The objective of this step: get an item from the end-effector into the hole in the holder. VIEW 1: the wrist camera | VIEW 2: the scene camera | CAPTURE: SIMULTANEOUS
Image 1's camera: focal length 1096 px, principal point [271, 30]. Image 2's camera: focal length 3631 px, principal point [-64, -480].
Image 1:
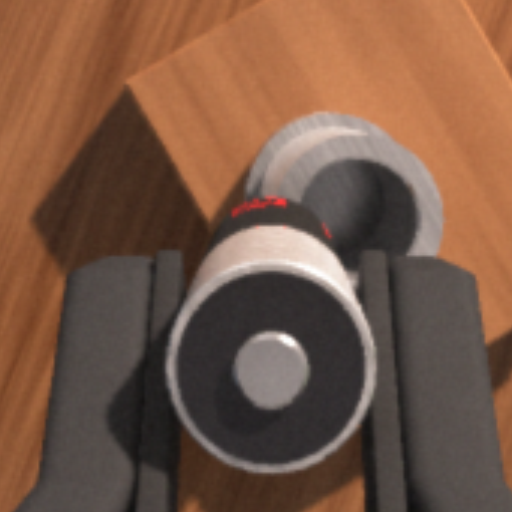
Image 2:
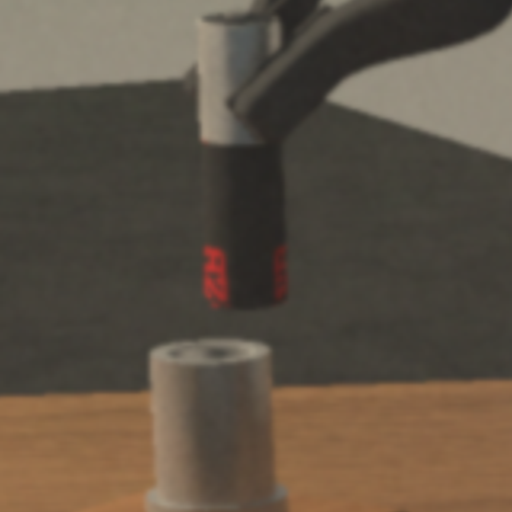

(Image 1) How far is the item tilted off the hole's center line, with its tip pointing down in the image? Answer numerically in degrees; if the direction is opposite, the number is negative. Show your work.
Tip at [271, 260]
50 mm back along its center line: [271, 367]
If it were straight, that would be at [322, 372]
The difference has a component of 5.5 px up in the image
At about 15.02 px/mm, that's 5.5 / 15.02 = 0.4 mm
Its back end leans asin(0.4 / 50) = 0° that way
Answer: 0
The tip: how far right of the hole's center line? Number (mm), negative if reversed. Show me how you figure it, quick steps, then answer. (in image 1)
Tip at [271, 260], hole at [358, 220]
Gap along the axis ≈ 10.3 mm
Pushed straight in, it lands at [265, 247]
Its miss has a component of 93.2 px left
Scale that way ≈ 8.09 px/mm
Offset = 93.2 / 8.09 = 11.5 mm
Answer: -11.5
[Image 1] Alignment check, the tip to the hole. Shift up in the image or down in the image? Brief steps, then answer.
Tip at [271, 260], hole at [358, 220]
Gap along the axis ≈ 10.3 mm
Pushed straight in, it lands at [265, 247]
Its miss has a component of 26.2 px down in the image
Scale that way ≈ 8.2 px/mm
Offset = 26.2 / 8.2 = 3.2 mm
Answer: up
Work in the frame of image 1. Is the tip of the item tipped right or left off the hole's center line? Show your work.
Tip at [271, 260]
50 mm back along its center line: [271, 367]
If it were straight, that would be at [322, 372]
The difference has a component of 51.6 px left
At about 14.72 px/mm, that's 51.6 / 14.72 = 3.5 mm
Its back end leans asin(3.5 / 50) = 4° that way, so its tip points right
Answer: right
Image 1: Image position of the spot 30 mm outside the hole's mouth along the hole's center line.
[404, 256]
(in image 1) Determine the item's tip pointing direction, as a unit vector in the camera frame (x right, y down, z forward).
[0.00, 0.06, 1.00]
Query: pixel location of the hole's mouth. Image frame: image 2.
[209, 351]
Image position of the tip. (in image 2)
[247, 301]
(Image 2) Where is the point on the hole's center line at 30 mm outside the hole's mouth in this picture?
[201, 182]
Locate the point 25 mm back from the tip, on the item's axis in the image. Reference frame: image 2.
[242, 159]
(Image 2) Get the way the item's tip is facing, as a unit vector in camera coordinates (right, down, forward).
[0.03, 1.00, 0.02]
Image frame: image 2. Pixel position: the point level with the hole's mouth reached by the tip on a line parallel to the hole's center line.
[250, 360]
